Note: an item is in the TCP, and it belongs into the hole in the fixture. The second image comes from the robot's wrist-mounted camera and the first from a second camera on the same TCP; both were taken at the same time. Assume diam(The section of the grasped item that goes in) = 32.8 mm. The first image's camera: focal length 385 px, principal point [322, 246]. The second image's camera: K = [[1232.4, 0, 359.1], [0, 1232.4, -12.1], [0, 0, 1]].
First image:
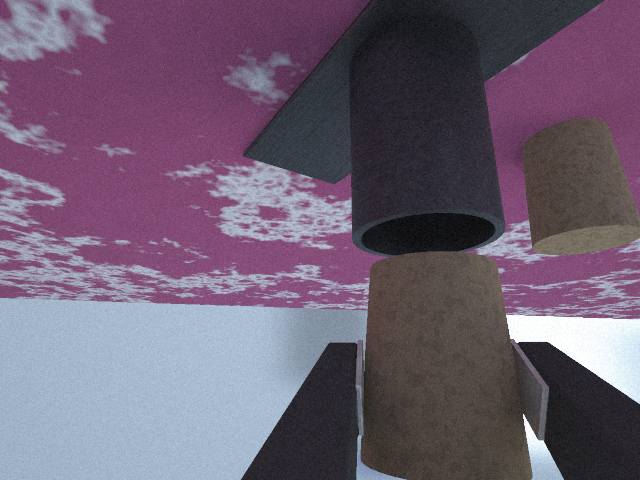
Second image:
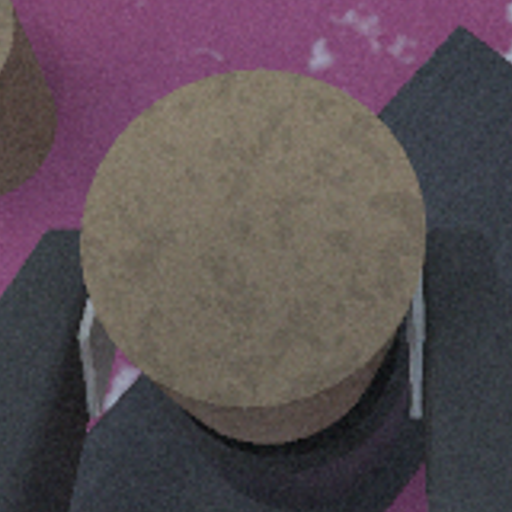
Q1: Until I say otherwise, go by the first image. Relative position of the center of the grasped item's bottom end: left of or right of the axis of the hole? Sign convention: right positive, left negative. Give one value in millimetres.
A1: 0.8
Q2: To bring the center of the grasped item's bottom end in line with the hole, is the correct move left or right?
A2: left
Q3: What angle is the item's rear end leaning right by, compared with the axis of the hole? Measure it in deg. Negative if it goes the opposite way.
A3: -2
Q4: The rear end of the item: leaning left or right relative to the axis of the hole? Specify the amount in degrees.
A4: left, 2°
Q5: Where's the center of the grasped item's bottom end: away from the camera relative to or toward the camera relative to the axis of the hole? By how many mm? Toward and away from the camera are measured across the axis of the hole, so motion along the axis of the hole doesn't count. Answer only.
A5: toward, 1.0 mm
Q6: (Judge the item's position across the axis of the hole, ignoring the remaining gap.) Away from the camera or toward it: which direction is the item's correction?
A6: Away from the camera.
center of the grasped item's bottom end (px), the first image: [431, 268]
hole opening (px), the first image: [425, 238]
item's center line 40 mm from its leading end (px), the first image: [440, 447]
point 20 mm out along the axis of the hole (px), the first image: [431, 315]
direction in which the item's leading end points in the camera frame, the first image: [0.03, -0.95, 0.30]
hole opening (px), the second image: [280, 328]
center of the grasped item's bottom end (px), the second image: [271, 323]
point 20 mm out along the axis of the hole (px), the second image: [270, 293]
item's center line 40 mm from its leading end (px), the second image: [255, 236]
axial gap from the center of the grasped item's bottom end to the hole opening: 8.5 mm
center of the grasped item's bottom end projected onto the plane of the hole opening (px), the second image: [275, 336]
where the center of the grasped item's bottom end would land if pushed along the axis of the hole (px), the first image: [428, 236]
